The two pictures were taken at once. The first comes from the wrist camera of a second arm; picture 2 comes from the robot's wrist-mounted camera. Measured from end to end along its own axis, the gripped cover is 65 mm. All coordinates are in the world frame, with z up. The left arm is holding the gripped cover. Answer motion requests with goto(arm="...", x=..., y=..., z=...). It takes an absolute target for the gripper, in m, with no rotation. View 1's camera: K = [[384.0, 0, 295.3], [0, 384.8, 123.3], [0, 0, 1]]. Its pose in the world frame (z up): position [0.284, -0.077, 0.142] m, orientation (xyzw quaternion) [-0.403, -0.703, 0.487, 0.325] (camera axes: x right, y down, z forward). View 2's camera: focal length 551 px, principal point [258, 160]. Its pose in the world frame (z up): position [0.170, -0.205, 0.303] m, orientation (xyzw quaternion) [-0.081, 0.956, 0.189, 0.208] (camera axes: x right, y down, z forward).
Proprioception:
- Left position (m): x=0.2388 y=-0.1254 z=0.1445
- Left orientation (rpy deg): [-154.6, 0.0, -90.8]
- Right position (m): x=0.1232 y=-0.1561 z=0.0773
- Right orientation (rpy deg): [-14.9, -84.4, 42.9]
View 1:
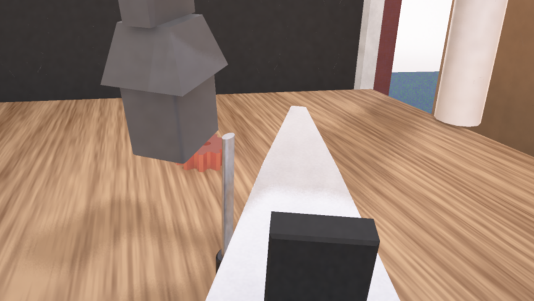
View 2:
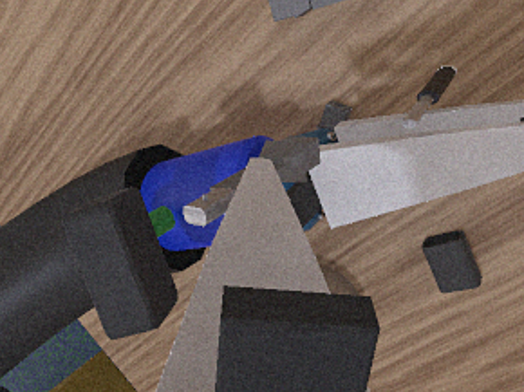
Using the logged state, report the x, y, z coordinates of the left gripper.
x=0.2388 y=-0.1254 z=0.1445

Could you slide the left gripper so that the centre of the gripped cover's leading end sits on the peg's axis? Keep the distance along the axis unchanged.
goto(arm="left", x=0.2035, y=-0.1403, z=0.1445)
